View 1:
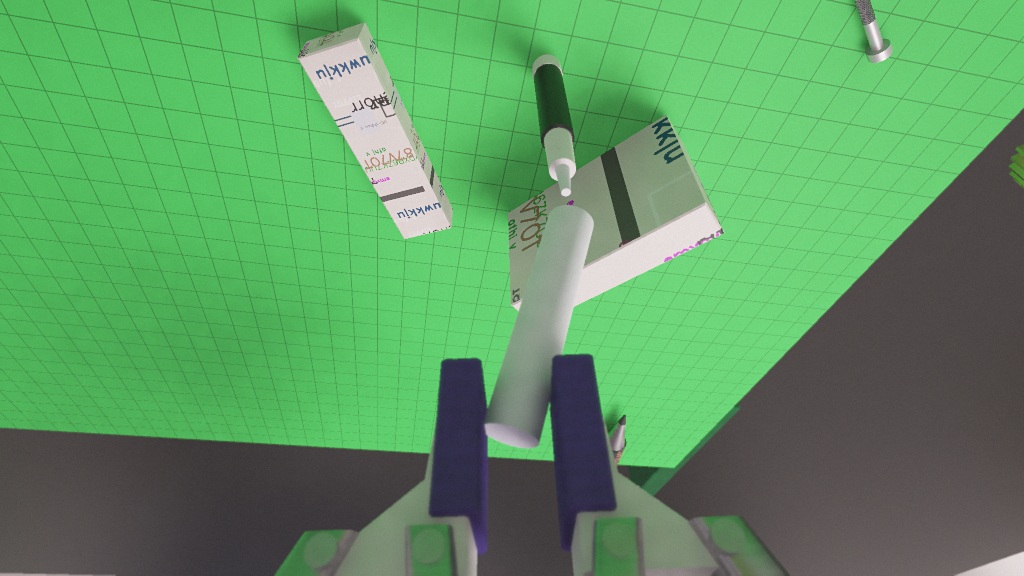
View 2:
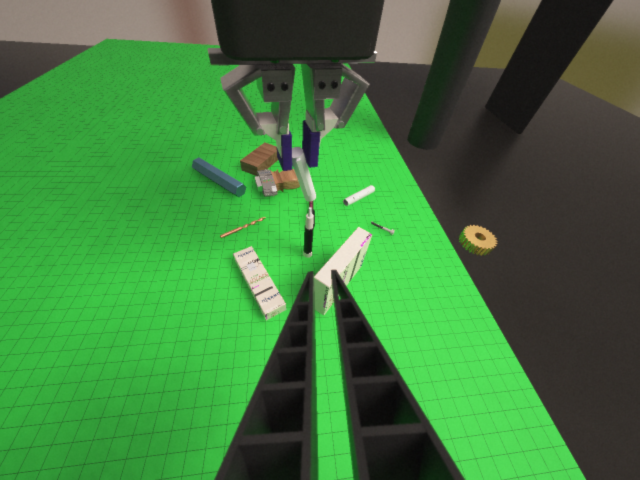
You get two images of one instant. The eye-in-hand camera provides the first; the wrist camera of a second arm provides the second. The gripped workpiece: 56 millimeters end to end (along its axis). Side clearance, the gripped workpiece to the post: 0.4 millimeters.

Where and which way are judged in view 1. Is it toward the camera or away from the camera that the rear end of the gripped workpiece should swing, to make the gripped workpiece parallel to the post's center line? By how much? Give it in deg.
5° toward
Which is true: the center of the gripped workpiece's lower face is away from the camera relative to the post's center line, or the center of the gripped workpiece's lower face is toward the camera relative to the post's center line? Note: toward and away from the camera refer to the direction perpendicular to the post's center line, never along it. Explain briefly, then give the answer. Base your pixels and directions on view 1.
View 1: leading end at [571, 220], post at [566, 192]
View 2: leading end at [310, 196], post at [310, 208]
Let g be the gap along the axis, d the offset away from view 1's camera, and s the offset to the right in view 1
s ≈ 0.2 mm
In view 1 it looks 7.0 mm out along the axis: 0.61 g + 0.8 d = 7.0
In view 2 it looks 10.7 mm out along the axis: 0.74 g - 0.58 d + 0.33 s = 10.7
Solving: g = 13.3 mm, d = -1.4 mm
=> toward
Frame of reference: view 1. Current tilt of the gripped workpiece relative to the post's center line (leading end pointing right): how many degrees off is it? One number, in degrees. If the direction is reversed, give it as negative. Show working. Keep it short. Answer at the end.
Leading end at [571, 220]
50 mm back along its center line: [518, 406]
If it were straight, that would be at [599, 397]
The difference has a component of 83.4 px left
At about 5.29 px/mm, that's 83.4 / 5.29 = 15.8 mm
Its rear end leans asin(15.8 / 50) = 18° that way, so its leading end points right
=> 18
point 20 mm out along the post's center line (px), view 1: [574, 242]
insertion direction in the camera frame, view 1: [-0.02, -0.73, 0.68]
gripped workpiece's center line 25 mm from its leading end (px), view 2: [304, 179]
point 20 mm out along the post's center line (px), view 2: [311, 192]
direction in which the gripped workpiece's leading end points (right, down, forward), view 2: [0.17, 0.46, 0.87]
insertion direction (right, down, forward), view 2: [-0.07, 0.65, 0.75]
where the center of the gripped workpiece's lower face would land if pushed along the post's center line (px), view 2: [309, 207]
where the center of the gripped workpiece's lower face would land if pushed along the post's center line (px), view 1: [566, 188]
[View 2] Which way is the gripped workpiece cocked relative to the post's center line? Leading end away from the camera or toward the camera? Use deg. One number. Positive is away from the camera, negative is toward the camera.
14
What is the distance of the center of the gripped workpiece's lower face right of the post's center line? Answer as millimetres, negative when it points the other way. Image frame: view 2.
-0.5
